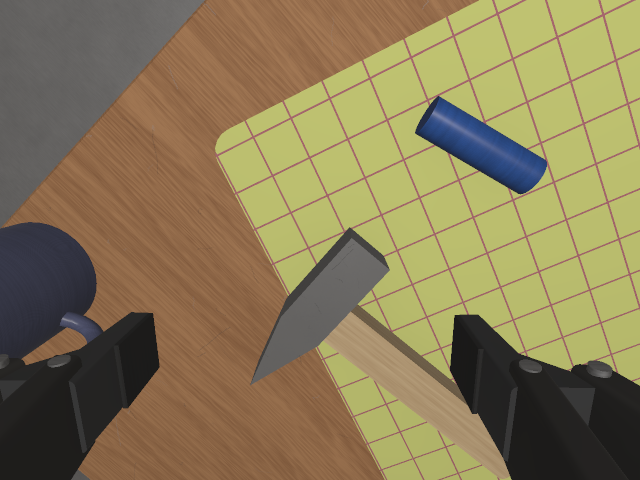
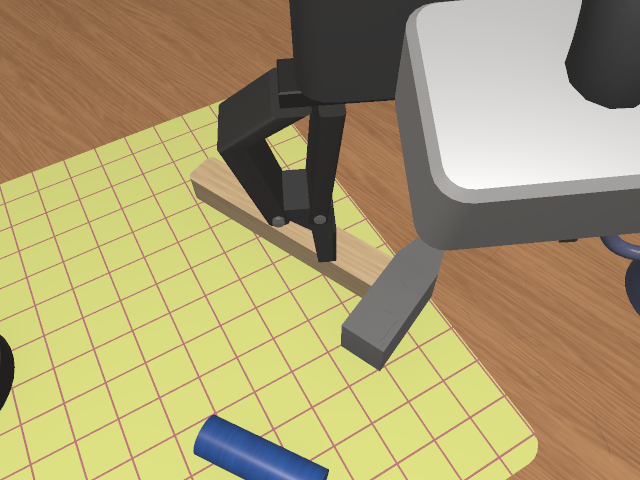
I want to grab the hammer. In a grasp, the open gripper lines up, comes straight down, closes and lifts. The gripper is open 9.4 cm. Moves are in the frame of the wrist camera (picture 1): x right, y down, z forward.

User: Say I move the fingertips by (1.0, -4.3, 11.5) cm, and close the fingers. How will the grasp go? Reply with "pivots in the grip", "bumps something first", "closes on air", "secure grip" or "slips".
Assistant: slips

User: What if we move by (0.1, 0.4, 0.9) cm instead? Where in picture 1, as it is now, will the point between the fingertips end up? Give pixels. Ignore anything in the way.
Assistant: (307, 347)

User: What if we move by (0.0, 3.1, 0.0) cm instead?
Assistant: (302, 438)
